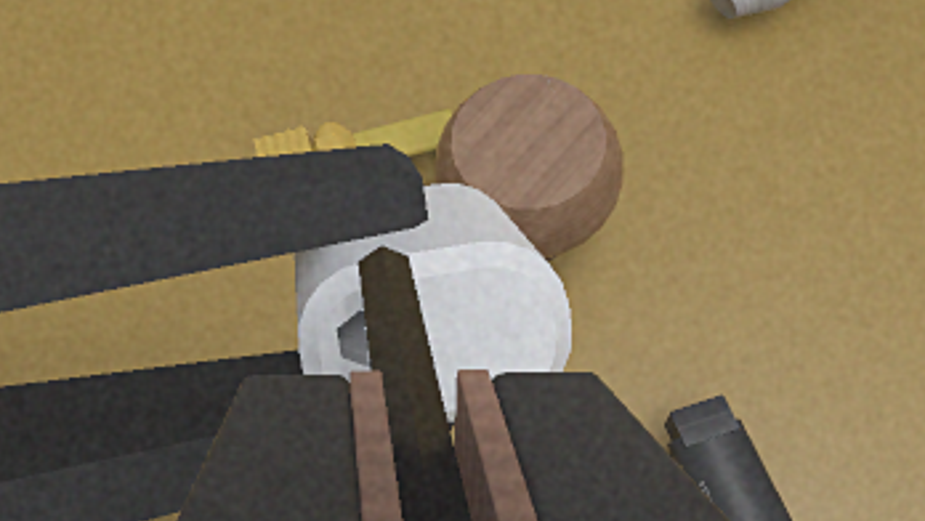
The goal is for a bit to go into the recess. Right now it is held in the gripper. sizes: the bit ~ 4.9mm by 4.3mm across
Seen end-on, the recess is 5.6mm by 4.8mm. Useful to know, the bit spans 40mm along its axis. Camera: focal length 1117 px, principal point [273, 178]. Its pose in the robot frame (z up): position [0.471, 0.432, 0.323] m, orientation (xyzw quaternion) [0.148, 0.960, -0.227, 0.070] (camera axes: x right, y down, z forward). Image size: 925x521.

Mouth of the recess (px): [365, 338]
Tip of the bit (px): [384, 270]
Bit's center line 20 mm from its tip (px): [406, 390]
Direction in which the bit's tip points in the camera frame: [0.02, -0.33, 0.94]
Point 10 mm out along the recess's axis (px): [374, 381]
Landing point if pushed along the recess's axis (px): [379, 256]

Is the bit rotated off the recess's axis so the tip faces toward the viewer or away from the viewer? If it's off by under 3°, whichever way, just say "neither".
Toward

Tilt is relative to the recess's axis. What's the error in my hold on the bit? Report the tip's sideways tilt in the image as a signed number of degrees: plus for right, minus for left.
3°

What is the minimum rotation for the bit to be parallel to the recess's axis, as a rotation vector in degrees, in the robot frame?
[7, -3, 2]

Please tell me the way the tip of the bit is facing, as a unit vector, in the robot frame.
[-0.06, -0.71, -0.71]

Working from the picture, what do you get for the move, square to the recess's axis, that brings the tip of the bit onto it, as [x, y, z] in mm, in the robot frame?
[3.5, 5.4, -4.3]

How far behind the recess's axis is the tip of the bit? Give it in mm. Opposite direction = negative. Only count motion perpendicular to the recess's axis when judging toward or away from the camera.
-7.1
